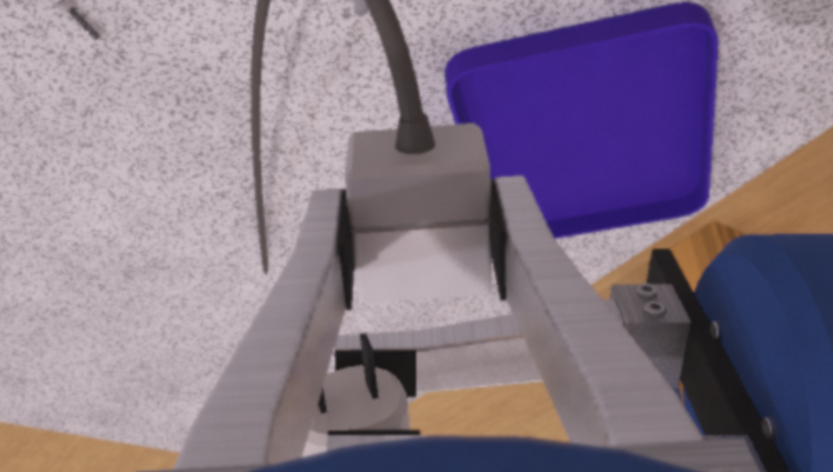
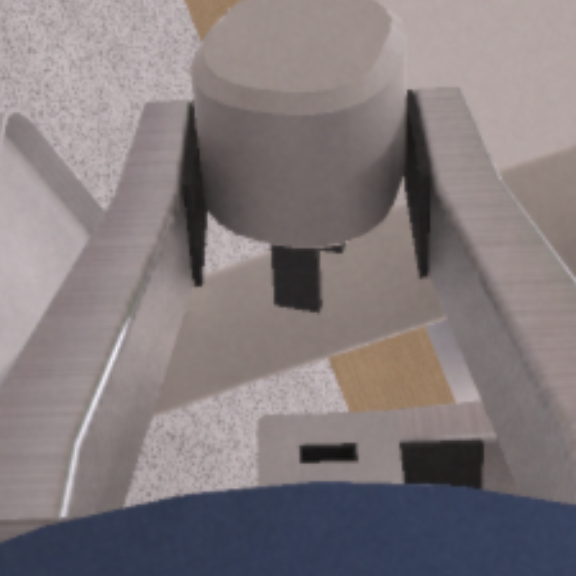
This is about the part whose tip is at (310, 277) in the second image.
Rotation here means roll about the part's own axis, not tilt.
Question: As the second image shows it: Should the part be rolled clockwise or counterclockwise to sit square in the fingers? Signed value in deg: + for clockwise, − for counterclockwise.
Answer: -17.1

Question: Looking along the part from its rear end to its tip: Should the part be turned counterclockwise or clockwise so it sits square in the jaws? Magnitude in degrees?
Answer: Counterclockwise, 17.1°

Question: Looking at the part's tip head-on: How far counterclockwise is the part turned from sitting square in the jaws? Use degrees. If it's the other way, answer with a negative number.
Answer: 17.1
